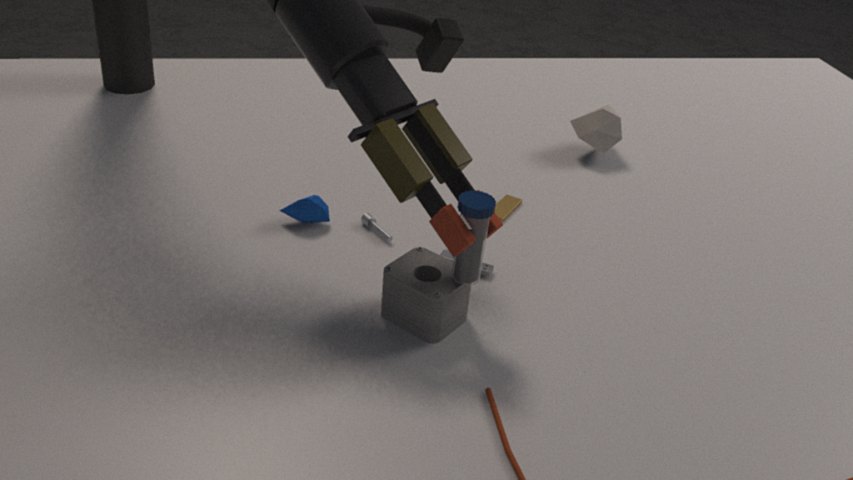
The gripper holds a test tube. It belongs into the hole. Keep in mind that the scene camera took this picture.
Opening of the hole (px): (427, 273)
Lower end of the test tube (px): (465, 277)
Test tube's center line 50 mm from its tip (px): (473, 223)
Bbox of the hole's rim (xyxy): [412, 265, 441, 282]
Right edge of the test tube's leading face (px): (478, 279)
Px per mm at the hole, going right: 1.3
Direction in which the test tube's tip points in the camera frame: [-0.10, 0.83, 0.55]
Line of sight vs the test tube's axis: 55°
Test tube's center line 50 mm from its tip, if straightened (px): (472, 222)
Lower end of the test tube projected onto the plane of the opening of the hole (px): (464, 281)

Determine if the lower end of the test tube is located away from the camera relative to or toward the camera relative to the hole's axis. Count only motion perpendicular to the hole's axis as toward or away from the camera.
Toward

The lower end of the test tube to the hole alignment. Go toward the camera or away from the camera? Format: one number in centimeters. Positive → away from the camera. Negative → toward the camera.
0.45

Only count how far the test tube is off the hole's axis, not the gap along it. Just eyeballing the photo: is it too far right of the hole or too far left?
It's too far right.

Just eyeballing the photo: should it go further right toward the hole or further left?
It should go further left.

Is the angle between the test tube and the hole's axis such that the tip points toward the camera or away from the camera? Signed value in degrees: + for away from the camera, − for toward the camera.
0
